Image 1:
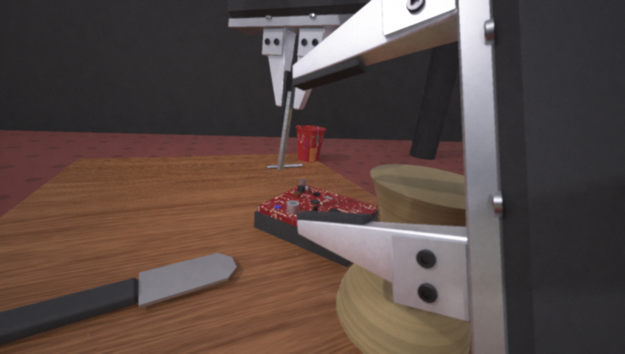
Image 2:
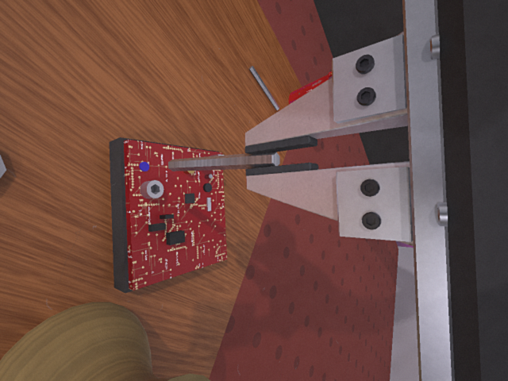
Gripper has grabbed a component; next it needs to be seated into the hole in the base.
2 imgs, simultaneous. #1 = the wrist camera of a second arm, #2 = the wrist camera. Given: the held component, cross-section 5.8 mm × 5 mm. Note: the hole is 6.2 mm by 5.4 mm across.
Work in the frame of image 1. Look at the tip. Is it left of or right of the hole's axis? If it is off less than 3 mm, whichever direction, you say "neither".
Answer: left

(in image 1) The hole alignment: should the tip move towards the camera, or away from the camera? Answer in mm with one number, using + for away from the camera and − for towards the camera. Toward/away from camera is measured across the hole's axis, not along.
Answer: 0.3

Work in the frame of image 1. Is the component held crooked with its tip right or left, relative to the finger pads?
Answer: left

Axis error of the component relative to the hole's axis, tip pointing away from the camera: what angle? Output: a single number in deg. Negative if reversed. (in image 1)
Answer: 1

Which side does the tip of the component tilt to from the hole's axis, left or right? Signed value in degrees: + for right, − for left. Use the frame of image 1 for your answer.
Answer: -5

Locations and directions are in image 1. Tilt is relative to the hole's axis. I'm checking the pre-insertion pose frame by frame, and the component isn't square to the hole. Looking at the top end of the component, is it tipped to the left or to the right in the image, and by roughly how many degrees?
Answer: To the right, about 5°
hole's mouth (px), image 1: [293, 203]
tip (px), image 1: [280, 169]
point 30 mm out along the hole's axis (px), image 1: [295, 169]
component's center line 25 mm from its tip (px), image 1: [284, 138]
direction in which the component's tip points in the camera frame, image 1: [-0.17, 0.93, 0.33]
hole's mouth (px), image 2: [155, 189]
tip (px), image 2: [172, 165]
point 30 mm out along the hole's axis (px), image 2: [186, 186]
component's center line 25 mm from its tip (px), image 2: [207, 163]
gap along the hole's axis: 29.5 mm
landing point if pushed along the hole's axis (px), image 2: [142, 171]
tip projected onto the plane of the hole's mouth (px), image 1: [278, 202]
